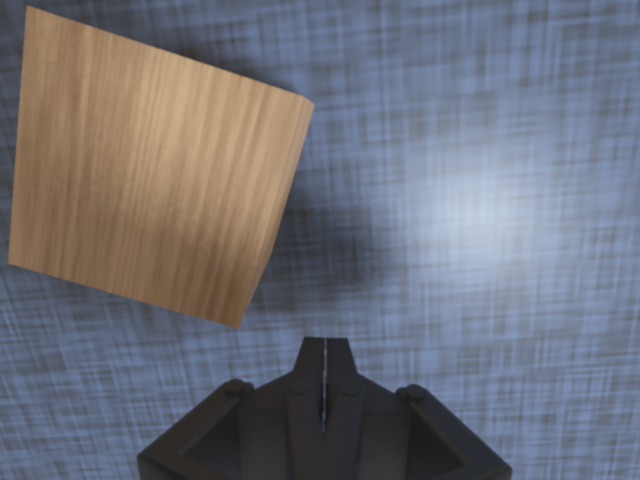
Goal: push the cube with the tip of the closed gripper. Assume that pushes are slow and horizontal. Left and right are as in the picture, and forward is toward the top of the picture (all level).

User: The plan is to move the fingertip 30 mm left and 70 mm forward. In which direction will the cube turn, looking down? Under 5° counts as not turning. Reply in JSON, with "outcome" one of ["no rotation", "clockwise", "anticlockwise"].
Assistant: {"outcome": "anticlockwise"}

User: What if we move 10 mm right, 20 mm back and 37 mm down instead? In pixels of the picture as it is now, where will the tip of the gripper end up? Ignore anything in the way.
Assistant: (350, 354)

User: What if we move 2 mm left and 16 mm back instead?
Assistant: (319, 409)

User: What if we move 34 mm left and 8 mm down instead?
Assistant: (223, 352)

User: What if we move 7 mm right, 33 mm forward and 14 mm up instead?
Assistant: (350, 290)

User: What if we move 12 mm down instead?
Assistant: (325, 346)

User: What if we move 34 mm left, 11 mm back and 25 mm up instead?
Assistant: (192, 459)
